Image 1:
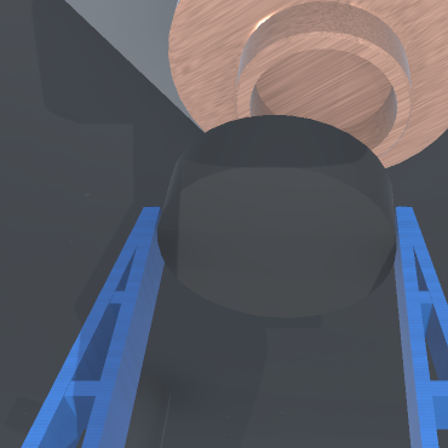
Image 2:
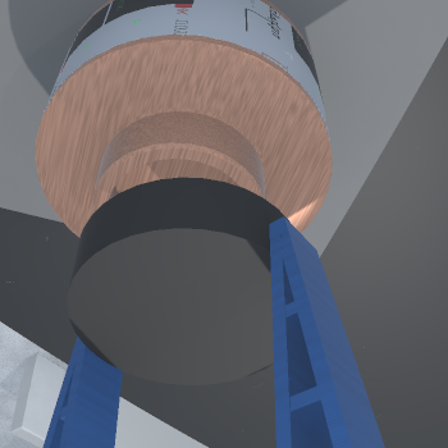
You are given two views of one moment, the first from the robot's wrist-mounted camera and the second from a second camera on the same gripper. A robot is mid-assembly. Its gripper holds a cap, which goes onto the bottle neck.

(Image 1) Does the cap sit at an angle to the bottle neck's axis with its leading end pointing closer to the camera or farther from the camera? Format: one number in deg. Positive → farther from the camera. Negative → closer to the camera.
0
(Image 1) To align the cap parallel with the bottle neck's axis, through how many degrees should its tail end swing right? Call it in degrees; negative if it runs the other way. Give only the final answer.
1
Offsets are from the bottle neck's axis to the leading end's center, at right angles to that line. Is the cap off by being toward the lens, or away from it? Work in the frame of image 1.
Away from the lens, 5.2 mm.
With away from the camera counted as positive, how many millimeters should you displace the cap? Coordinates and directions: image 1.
-5.2 mm
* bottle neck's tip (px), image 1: (323, 110)
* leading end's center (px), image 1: (282, 199)
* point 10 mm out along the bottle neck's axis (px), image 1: (323, 135)
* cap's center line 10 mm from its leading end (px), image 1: (279, 230)
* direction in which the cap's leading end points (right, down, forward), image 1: [0.03, -0.69, 0.73]
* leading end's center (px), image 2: (189, 265)
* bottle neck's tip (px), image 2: (178, 215)
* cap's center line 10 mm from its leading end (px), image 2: (188, 297)
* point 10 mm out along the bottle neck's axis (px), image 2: (176, 241)
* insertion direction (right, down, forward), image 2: [0.00, -0.68, 0.73]
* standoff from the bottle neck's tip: 27.9 mm
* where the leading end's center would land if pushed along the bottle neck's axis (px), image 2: (194, 188)
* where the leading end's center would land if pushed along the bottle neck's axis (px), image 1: (287, 124)
